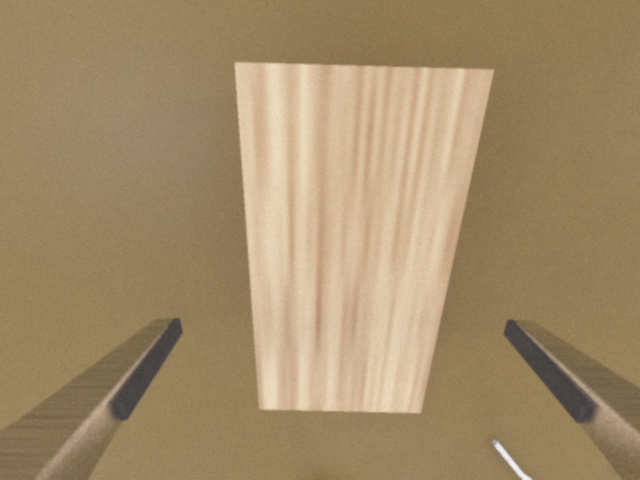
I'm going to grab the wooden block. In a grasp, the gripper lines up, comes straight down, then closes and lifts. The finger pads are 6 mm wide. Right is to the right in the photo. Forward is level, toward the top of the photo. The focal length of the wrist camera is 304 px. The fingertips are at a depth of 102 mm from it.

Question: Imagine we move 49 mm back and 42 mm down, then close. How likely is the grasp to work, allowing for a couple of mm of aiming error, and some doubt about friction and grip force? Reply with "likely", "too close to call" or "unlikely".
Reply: unlikely

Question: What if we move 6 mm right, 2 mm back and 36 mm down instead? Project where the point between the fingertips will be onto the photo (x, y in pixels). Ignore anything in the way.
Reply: (350, 278)
